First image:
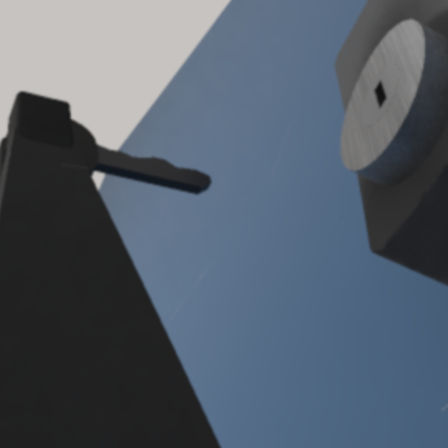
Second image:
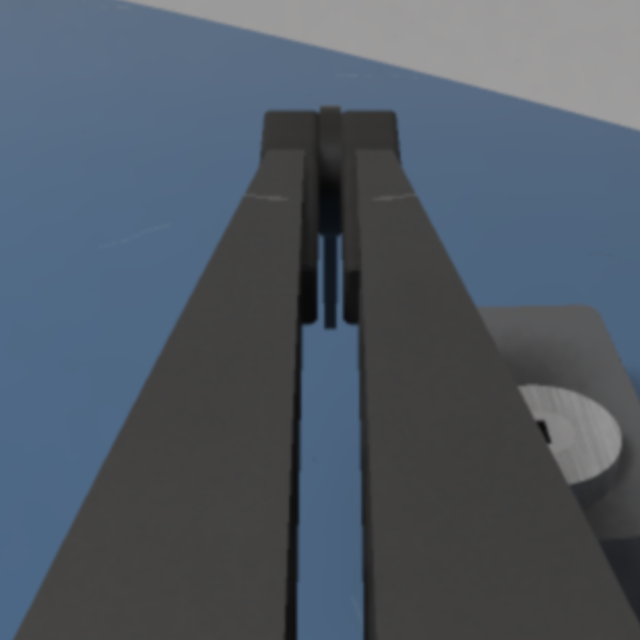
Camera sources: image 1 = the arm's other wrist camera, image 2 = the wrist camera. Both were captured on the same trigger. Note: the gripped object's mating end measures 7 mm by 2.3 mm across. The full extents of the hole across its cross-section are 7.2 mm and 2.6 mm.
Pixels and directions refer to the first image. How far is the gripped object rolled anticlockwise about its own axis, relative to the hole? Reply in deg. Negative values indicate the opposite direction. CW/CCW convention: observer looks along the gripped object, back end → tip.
1
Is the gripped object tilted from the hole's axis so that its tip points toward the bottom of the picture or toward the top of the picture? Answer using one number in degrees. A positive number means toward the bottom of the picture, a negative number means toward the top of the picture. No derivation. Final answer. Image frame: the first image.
-7
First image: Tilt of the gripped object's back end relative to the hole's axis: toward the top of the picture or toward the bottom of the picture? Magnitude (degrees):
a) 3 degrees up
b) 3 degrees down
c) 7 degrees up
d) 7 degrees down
d
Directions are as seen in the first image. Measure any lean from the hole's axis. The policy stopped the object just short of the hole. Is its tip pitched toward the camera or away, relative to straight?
Its tip is pitched away from the camera.
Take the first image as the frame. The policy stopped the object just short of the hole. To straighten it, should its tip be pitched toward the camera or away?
Its tip should be pitched toward the camera.
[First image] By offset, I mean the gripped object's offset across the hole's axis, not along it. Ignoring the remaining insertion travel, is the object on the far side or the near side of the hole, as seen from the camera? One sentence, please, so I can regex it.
It is on the far side.
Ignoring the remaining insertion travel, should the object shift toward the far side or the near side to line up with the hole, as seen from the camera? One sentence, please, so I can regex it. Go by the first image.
It should shift toward the near side.
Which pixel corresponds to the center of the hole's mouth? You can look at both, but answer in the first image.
[380, 94]
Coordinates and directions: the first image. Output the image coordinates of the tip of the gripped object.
[208, 183]
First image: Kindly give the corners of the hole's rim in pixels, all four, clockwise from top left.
[380, 79], [386, 98], [379, 109], [374, 90]
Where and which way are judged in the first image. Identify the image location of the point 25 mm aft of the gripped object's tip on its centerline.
[103, 158]
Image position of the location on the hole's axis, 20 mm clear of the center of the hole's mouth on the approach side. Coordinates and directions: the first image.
[287, 49]
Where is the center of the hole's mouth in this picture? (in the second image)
[541, 432]
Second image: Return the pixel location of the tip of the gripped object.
[330, 325]
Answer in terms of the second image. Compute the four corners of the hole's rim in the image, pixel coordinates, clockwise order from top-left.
[531, 420], [545, 420], [552, 443], [538, 444]
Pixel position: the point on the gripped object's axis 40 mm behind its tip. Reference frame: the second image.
[330, 151]
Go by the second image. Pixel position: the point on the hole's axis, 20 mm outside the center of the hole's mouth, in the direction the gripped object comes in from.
[554, 343]
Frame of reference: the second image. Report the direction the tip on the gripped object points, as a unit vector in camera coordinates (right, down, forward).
[0.00, 0.78, 0.62]
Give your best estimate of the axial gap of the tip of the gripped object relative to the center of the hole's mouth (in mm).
19 mm
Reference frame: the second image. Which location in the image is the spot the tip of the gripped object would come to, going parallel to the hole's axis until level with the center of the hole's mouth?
[330, 406]
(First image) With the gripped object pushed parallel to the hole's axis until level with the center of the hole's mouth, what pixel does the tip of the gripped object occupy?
[282, 214]
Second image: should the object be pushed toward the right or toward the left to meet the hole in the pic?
toward the right
